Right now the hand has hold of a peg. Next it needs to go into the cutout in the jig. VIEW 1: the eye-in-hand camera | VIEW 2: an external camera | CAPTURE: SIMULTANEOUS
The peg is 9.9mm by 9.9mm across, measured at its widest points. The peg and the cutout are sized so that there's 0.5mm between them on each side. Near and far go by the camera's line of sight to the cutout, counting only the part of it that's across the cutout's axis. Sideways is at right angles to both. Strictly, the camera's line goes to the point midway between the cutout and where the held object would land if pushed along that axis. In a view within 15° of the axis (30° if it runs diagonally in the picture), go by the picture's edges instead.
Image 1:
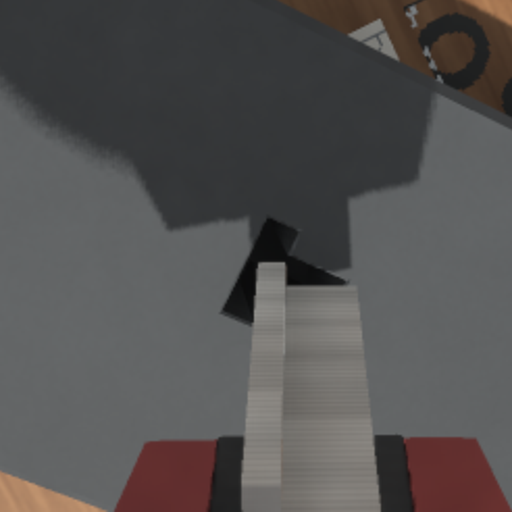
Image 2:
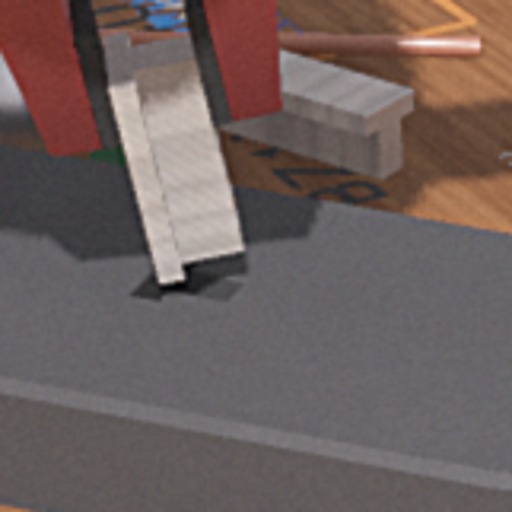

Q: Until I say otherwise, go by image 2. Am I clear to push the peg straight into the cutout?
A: No. Tilt the peg's tail end 9° to the right and 15° further from the camera, pivoting on its tip. Twist it 29° clockwise, as seen from its tail end. Shift the peg 1.0 mm to the left. Then guide it straight in.
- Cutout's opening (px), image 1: (291, 284)
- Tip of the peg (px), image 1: (307, 304)
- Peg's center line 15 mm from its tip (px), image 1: (309, 409)
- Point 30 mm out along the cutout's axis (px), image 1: (357, 421)
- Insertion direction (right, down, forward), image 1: [-0.17, -0.05, 0.98]
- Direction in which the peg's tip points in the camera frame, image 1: [0.00, -0.30, 0.95]
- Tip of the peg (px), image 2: (199, 246)
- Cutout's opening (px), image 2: (191, 282)
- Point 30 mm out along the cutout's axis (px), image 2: (183, 41)
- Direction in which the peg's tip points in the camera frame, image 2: [0.14, 0.72, 0.67]
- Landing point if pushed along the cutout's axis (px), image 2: (200, 284)
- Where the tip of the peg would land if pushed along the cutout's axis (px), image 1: (299, 288)
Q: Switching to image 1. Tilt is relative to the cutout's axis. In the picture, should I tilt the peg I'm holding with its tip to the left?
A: Yes
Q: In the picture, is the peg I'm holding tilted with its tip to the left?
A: No
